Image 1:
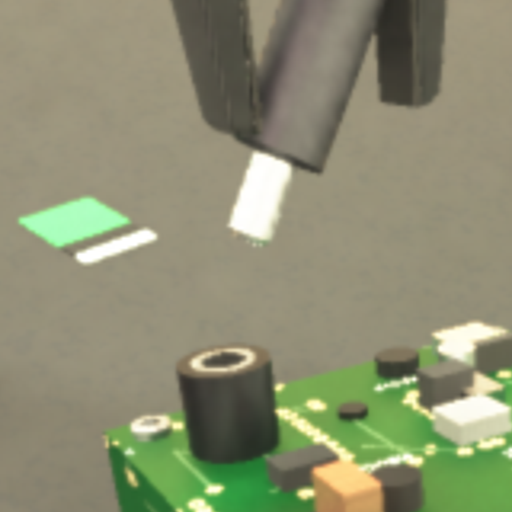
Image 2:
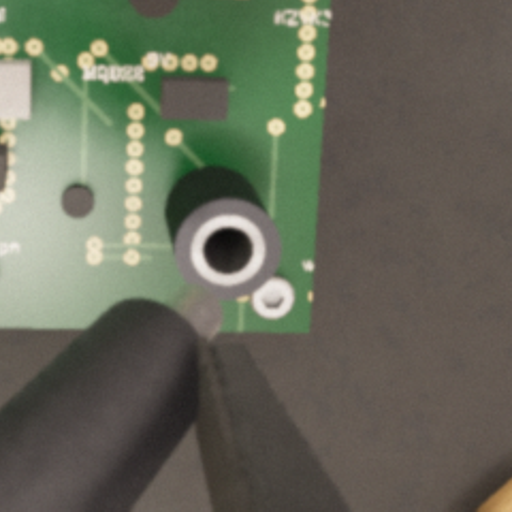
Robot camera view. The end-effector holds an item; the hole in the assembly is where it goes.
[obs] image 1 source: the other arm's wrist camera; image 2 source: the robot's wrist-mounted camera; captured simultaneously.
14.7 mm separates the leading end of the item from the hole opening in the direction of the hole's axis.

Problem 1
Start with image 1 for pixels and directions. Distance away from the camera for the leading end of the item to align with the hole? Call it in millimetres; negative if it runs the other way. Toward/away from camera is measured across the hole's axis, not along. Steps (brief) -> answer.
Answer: Image 1: leading end at [247, 240], hole at [223, 360]
Image 2: leading end at [200, 306], hole at [228, 250]
Let g be the gap along the axis, d the offset away from image 1's camera, and s the offset to the right in image 1
s ≈ 5.1 mm
In image 1 it looks 14.3 mm out along the axis: 0.95 g + 0.32 d - 0.01 s = 14.3
In image 2 it looks -4.6 mm across the axis (right is positive): -0.69 d - 0.72 s = -4.6
Solving: g = 14.7 mm, d = 1.3 mm
=> -1.3
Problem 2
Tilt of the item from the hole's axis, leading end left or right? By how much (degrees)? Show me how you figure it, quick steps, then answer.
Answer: Leading end at [247, 240]
20 mm back along its center line: [303, 83]
If it were straight, that would be at [225, 69]
The difference has a component of 77.6 px right
At about 8.34 px/mm, that's 77.6 / 8.34 = 9.3 mm
Its tail end leans asin(9.3 / 20) = 28° that way, so its leading end points left
=> Left, 28°
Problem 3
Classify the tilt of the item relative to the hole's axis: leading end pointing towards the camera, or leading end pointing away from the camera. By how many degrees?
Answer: Towards, 14°
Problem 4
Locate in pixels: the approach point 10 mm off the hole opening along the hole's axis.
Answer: [212, 285]
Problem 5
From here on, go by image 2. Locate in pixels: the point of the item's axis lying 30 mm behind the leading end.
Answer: [36, 490]
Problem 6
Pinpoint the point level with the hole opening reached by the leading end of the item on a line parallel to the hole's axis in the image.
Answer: [182, 245]
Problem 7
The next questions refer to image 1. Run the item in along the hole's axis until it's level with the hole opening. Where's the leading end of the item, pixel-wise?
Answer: [261, 352]
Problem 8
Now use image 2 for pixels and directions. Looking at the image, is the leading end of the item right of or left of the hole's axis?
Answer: Left
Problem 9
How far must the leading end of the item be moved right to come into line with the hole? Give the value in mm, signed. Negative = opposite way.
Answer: 4.8
